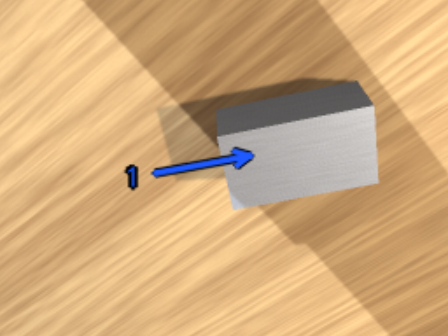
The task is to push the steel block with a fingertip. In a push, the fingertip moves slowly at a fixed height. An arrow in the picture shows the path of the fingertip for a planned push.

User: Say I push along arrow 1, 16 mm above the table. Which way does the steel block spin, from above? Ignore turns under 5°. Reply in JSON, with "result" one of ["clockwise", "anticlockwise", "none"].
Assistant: {"result": "none"}
